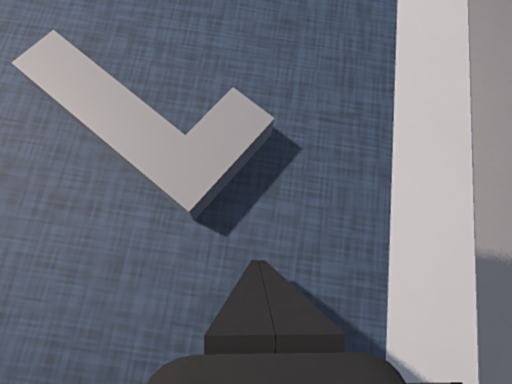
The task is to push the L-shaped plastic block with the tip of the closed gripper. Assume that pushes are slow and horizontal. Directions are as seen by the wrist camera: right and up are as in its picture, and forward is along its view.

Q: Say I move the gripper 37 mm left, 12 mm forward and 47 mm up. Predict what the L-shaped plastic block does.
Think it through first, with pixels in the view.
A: The push goes from (257, 273) to (185, 176).
In the view, it goes mostly up.
The center of mass is at (147, 126).
The push's line passes through the center of mass.
Pushing up, through the center of mass, slides it with almost no turn.
Answer: It slides along with almost no turn.
